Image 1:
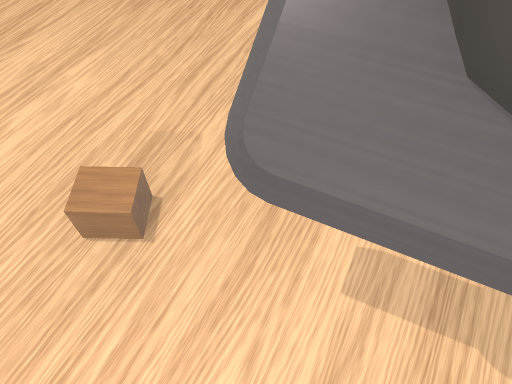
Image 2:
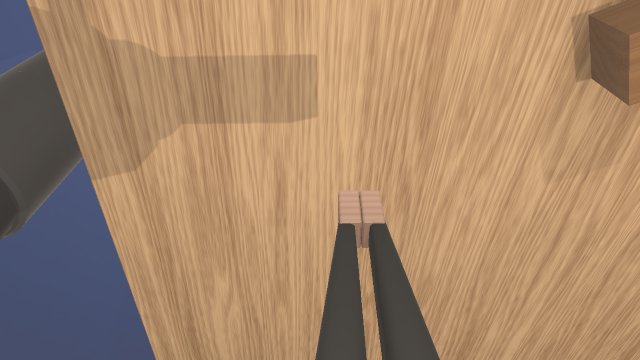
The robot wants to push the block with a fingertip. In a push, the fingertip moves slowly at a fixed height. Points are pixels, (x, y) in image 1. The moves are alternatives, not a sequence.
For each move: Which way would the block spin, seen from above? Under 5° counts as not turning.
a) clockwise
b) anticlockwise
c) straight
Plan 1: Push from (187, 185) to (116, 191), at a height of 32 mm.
c
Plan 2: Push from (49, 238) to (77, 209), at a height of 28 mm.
a
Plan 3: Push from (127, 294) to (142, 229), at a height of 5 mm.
b
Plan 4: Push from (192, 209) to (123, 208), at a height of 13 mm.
c
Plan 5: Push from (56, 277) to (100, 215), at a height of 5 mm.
a
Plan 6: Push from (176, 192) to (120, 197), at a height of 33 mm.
a
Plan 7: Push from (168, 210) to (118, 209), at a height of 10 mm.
c
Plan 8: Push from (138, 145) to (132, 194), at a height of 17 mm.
a
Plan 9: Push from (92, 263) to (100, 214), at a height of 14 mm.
a
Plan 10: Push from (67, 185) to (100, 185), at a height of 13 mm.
a
